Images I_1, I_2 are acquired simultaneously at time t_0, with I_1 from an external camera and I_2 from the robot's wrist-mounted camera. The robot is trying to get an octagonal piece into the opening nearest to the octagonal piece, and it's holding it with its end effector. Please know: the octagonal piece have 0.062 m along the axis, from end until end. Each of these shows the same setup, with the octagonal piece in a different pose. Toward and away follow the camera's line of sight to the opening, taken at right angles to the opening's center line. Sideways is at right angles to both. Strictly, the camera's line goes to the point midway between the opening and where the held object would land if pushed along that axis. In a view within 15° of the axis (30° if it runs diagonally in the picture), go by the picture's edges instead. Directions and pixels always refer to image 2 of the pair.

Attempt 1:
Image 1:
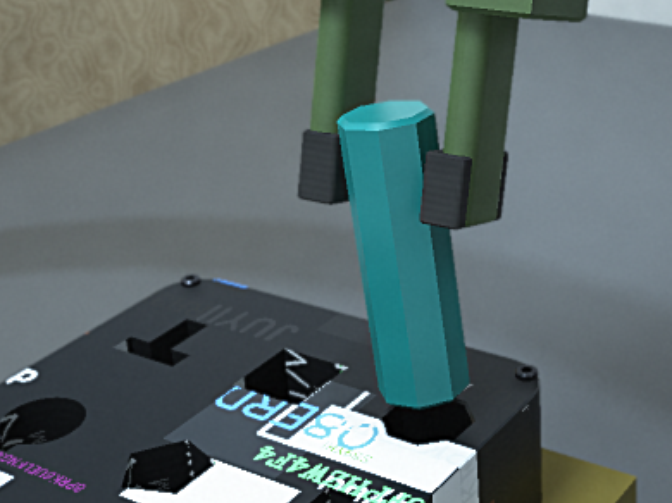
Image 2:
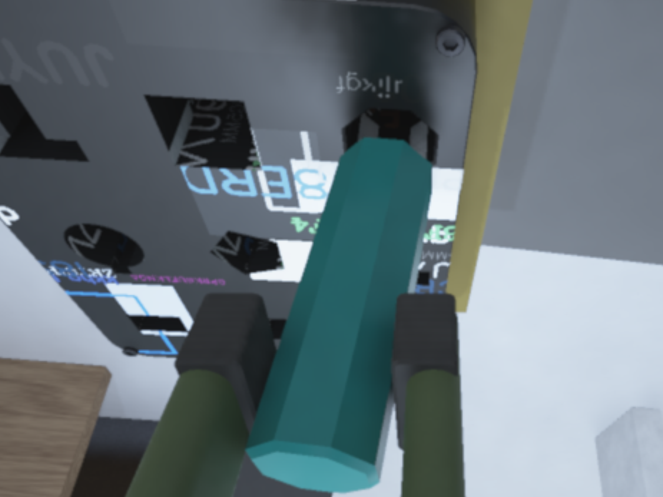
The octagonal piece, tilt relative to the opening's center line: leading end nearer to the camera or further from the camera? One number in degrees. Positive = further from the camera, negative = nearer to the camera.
2

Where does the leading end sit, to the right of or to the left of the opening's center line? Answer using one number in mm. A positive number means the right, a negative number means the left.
0.0
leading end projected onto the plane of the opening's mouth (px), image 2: (390, 146)

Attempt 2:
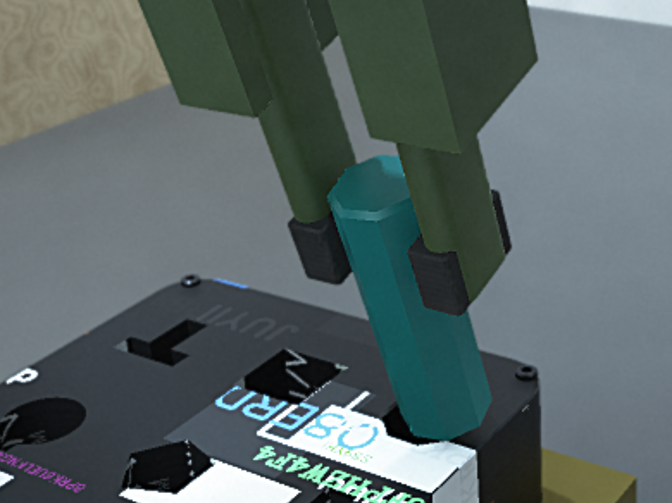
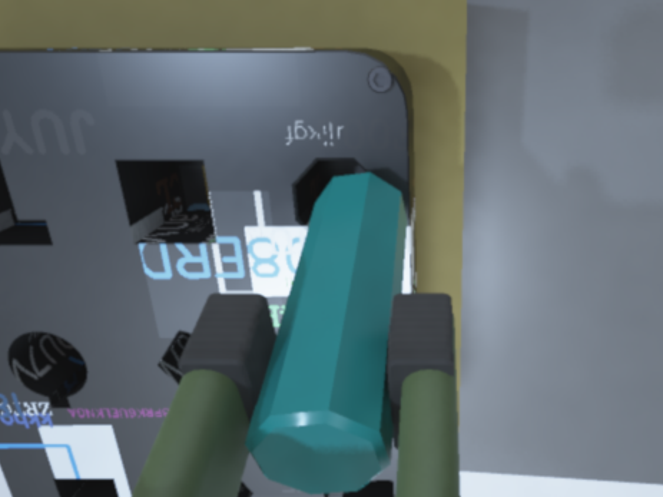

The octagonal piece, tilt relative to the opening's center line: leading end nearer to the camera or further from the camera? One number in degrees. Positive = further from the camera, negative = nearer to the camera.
-15

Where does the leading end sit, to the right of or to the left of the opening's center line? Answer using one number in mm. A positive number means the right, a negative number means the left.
5.4
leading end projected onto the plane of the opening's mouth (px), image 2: (364, 204)

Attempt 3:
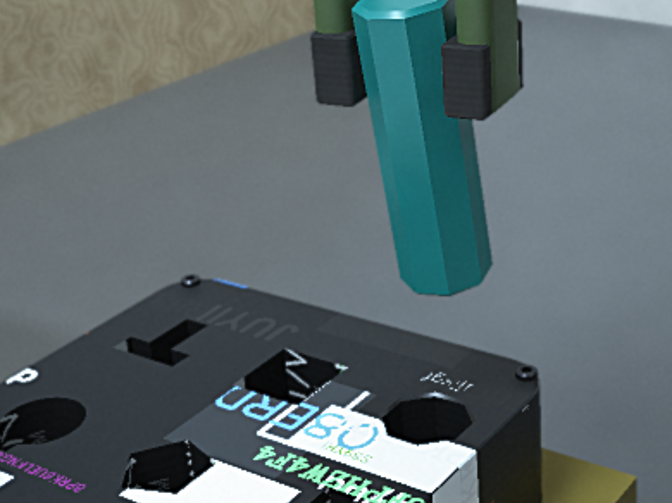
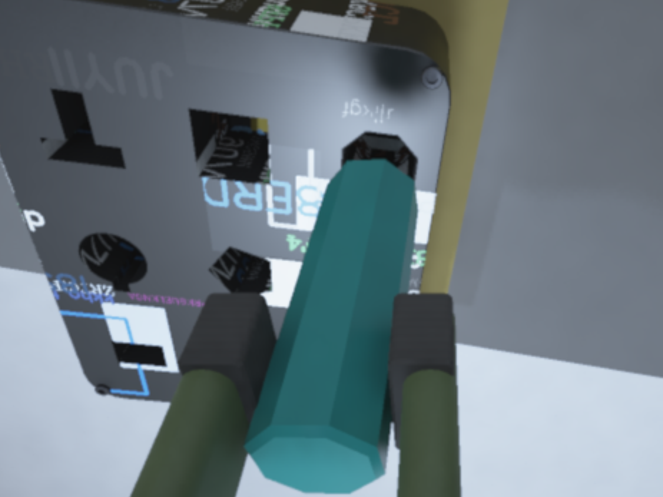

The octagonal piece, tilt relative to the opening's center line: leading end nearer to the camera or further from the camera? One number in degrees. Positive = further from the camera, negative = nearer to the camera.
-6
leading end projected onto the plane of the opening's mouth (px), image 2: (383, 131)
